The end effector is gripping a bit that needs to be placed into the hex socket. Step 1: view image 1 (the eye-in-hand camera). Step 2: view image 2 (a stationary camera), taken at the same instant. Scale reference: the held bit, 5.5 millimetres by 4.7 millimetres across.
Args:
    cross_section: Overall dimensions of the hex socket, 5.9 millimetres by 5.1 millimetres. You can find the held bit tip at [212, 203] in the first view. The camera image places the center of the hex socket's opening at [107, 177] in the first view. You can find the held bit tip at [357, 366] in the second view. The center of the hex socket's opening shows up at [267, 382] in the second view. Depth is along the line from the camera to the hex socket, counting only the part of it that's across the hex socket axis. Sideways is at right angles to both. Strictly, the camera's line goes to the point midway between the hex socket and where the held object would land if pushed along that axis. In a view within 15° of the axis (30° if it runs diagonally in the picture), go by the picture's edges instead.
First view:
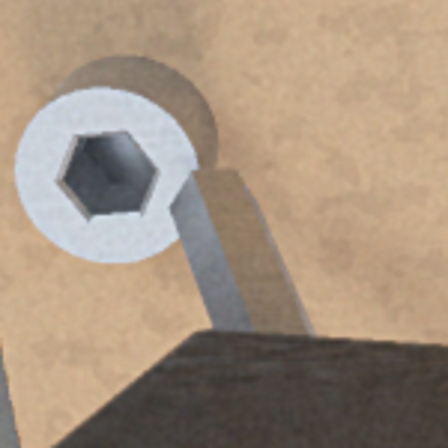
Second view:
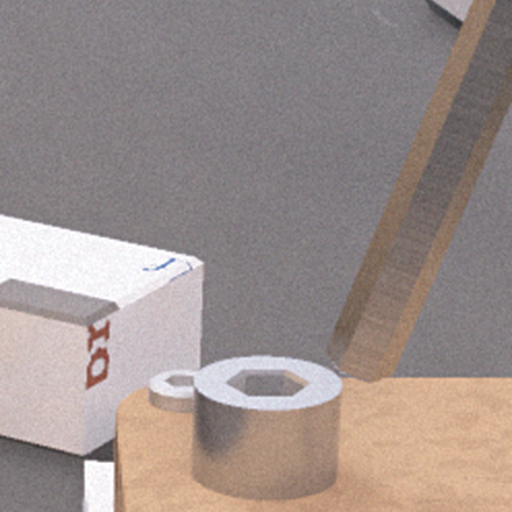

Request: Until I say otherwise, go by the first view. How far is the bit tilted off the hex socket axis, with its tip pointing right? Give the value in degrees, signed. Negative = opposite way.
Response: -18
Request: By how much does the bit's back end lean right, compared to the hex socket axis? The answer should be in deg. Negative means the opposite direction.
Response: 18
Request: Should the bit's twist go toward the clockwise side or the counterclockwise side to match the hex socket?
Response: counterclockwise
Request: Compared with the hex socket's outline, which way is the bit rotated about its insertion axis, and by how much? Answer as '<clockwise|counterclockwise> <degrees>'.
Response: clockwise 9
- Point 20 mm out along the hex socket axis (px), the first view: [34, 293]
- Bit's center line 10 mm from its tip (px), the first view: [240, 272]
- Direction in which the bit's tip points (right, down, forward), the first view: [-0.31, -0.43, 0.85]
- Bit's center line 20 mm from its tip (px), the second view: [453, 142]
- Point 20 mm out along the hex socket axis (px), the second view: [278, 137]
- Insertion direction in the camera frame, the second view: [0.04, 0.92, 0.39]
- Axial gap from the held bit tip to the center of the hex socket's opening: 2 mm
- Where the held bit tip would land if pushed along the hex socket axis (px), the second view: [355, 390]
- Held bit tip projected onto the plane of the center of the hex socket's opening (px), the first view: [217, 192]
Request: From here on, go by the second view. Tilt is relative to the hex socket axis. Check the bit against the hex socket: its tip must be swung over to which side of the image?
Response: Right
